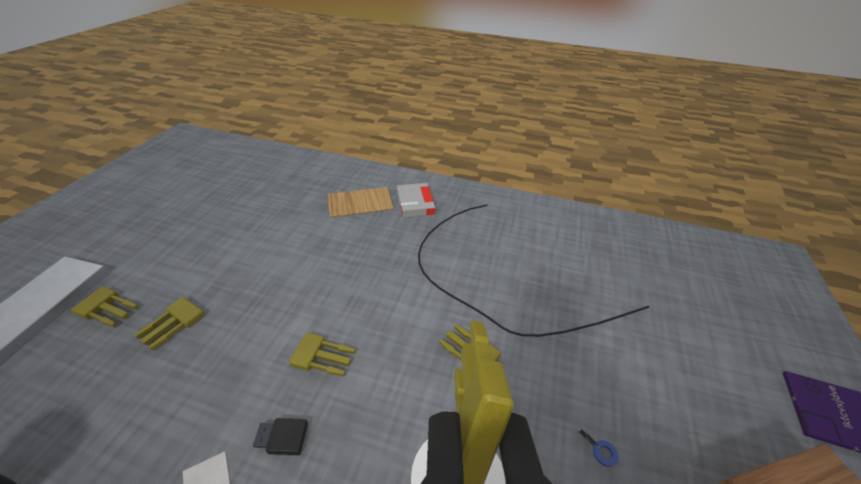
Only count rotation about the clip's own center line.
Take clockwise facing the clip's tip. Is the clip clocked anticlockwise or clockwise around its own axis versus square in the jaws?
anticlockwise
